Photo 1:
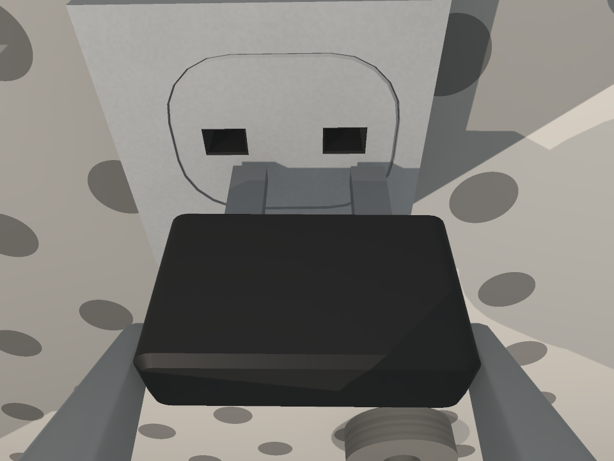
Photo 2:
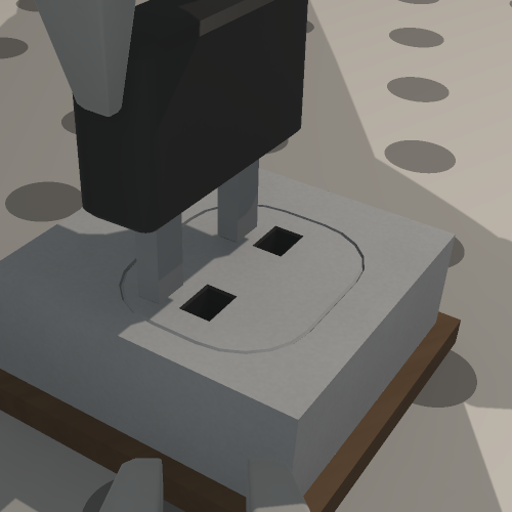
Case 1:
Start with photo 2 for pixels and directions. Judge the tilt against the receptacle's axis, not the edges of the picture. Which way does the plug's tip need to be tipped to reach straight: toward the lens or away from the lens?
Away from the lens, by 2°.
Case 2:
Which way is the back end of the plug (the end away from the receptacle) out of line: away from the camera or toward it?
Away from the camera
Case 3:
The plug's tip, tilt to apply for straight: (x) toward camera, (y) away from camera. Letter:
y
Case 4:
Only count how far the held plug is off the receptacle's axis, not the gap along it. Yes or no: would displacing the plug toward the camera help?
No
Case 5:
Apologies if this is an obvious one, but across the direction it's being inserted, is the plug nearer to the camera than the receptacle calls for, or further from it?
nearer
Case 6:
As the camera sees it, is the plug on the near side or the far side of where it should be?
the near side
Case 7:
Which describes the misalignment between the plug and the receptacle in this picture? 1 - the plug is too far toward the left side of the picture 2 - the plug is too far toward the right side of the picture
1
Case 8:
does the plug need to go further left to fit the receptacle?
no
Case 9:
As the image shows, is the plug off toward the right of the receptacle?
No
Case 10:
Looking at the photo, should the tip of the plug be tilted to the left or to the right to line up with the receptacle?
To the left.
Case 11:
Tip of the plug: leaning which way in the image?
Right
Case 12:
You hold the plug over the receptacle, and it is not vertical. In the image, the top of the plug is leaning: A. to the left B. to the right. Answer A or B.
A
